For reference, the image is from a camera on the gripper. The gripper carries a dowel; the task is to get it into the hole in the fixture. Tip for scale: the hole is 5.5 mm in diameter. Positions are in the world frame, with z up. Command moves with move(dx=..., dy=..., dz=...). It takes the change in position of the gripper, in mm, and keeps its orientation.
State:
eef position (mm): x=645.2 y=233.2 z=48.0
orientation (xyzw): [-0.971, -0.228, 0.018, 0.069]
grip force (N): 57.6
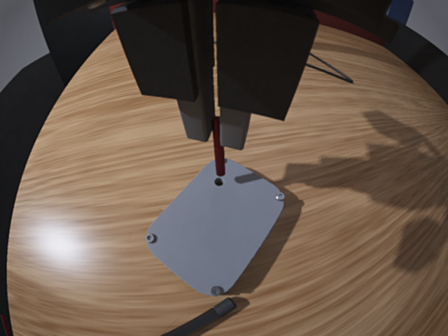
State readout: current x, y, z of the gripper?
x=645.2 y=233.2 z=48.0
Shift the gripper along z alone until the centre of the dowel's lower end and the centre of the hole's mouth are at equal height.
move(dx=0.0, dy=0.0, dz=-9.0)
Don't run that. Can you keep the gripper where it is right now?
move(dx=0.0, dy=0.0, dz=0.0)
